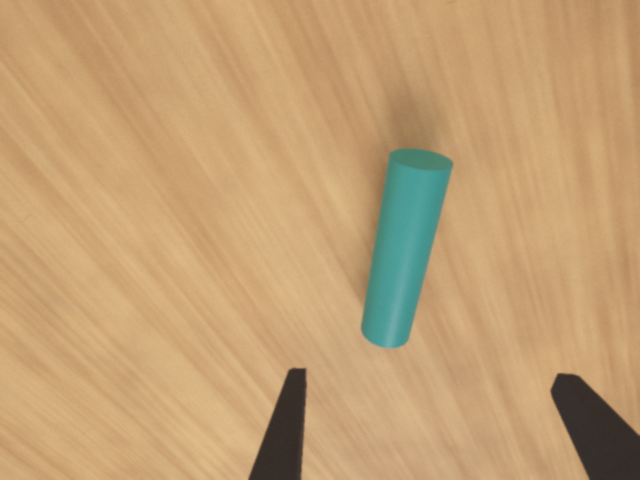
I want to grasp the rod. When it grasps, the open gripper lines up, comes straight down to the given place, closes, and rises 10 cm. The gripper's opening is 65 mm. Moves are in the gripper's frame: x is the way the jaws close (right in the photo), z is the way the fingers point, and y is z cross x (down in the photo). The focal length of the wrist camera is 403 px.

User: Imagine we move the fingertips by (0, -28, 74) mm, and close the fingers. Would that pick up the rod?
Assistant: Yes.

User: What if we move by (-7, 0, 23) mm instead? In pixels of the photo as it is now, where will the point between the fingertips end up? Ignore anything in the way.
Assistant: (392, 320)

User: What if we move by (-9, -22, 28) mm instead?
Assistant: (388, 251)

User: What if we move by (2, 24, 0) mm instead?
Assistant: (424, 435)

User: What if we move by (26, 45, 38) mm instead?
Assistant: (460, 380)

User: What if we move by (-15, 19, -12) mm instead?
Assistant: (371, 462)

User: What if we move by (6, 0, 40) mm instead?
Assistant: (424, 287)

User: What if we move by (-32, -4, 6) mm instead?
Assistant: (308, 350)

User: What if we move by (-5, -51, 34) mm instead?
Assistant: (412, 149)
